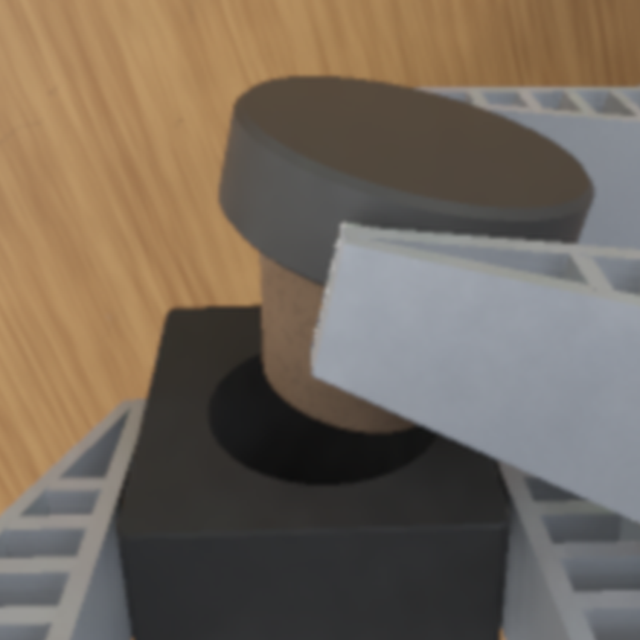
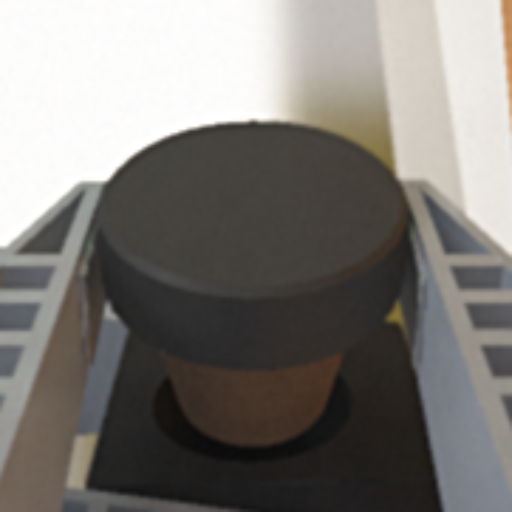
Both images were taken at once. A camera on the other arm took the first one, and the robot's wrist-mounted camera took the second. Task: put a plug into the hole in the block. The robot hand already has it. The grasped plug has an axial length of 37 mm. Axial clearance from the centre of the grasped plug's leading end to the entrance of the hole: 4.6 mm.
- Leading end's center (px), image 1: x=350, y=376
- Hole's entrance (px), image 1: x=325, y=404
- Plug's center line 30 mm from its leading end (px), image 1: x=401, y=182
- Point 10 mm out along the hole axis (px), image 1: x=323, y=345
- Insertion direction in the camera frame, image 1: [0.03, 0.91, 0.41]
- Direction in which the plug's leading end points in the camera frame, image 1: [-0.20, 0.90, 0.38]
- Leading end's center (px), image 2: x=252, y=384
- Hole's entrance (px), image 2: x=252, y=398
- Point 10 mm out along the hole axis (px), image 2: x=251, y=342
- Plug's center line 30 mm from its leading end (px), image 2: x=253, y=229
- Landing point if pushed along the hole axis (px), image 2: x=253, y=410
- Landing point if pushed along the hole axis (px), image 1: x=350, y=403
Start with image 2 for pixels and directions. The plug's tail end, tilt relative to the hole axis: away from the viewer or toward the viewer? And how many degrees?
Toward, 13°
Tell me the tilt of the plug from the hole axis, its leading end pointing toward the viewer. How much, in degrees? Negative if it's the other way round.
-13
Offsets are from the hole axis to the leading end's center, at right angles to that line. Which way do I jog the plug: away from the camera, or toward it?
away
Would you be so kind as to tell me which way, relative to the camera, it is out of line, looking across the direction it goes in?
Toward the camera
